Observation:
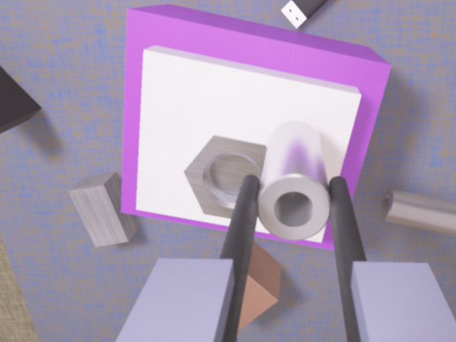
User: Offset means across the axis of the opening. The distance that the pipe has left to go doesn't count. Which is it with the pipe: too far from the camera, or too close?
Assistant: Too close to the camera, 30 mm.

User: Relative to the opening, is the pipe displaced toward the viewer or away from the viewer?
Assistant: Toward the viewer

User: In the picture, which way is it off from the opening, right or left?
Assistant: right

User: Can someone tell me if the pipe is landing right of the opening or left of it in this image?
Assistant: It's landing right of it.

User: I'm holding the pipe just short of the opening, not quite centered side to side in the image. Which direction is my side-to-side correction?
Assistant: Leftward.
